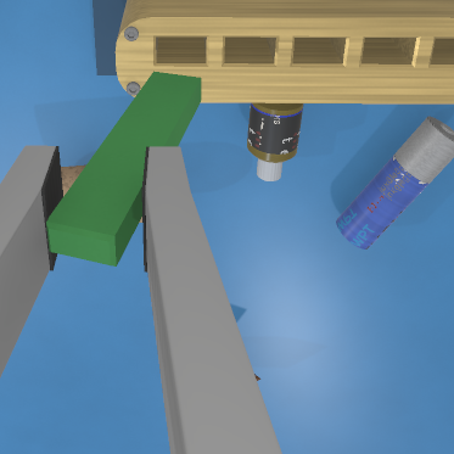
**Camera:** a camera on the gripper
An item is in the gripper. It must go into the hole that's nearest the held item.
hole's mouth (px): (181, 51)
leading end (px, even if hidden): (178, 84)
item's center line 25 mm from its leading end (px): (152, 126)
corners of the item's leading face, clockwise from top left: (157, 73), (199, 78), (199, 96), (157, 90)
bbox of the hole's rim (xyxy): [155, 38, 206, 64]
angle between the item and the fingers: 16 deg
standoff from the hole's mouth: 13.5 mm
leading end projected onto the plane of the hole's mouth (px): (178, 65)

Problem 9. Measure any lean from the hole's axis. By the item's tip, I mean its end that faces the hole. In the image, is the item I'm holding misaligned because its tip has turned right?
Yes

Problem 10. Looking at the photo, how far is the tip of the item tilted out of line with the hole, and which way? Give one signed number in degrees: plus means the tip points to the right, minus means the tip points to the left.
16°

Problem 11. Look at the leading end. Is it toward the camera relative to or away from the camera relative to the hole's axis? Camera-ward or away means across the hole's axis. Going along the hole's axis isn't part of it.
away

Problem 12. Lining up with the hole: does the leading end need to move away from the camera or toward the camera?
toward

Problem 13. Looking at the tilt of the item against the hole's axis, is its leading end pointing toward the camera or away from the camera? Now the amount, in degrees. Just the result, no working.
1 deg toward

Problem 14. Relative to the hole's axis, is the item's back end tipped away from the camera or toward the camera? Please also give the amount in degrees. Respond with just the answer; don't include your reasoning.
1 deg away

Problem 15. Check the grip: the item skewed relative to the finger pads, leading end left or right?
right
